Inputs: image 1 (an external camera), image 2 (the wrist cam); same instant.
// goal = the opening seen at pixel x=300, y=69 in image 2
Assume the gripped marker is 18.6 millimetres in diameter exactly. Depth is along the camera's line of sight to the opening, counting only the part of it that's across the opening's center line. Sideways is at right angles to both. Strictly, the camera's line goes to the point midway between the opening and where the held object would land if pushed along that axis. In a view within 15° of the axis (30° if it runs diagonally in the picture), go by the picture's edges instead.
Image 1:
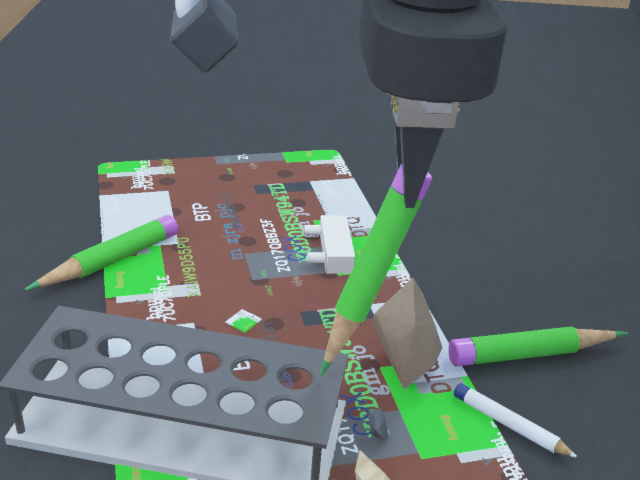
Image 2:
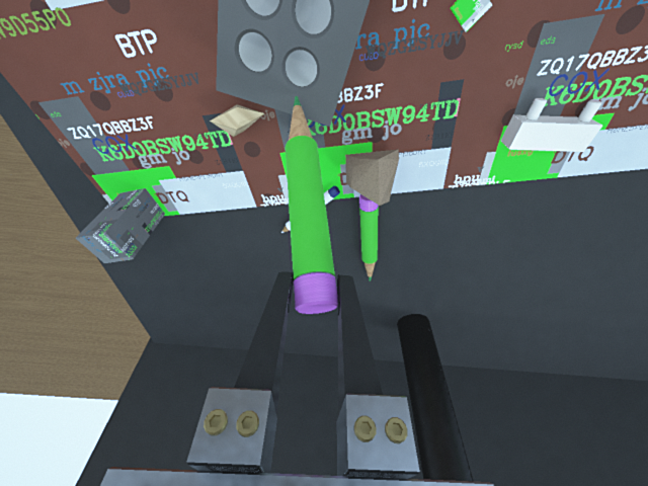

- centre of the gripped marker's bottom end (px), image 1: (321, 374)
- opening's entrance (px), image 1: (296, 375)
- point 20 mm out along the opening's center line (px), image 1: (297, 350)
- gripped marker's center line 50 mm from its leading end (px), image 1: (354, 304)
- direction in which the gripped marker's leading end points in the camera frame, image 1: [-0.38, 0.86, 0.35]
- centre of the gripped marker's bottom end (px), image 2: (296, 97)
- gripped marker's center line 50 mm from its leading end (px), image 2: (302, 155)
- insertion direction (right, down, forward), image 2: [0.03, -0.70, 0.72]
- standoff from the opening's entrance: 3 mm
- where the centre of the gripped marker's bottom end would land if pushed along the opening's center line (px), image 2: (296, 95)
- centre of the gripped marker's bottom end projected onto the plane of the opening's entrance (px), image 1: (320, 379)
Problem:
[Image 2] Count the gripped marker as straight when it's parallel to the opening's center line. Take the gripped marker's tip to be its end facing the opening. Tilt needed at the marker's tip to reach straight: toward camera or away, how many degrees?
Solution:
Away, 15°
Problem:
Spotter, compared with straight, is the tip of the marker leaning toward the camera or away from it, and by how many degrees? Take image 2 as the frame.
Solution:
Toward the camera, 15°
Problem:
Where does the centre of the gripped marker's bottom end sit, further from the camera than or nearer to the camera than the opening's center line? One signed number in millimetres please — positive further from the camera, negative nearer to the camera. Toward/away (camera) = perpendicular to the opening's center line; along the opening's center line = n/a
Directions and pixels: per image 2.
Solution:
15
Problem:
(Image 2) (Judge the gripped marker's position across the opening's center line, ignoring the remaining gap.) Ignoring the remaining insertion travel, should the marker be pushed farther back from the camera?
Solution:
No.
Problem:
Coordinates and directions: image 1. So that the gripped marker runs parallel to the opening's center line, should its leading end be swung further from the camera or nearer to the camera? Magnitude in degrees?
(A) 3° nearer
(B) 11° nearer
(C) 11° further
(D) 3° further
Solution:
C
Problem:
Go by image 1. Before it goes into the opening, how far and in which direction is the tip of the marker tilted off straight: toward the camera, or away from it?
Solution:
11° toward the camera
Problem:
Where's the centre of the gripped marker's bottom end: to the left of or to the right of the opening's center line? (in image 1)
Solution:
right
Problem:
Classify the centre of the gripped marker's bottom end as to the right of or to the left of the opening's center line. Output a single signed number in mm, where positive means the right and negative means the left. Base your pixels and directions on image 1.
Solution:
15
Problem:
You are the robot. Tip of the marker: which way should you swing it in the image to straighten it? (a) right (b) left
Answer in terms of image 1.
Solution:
a
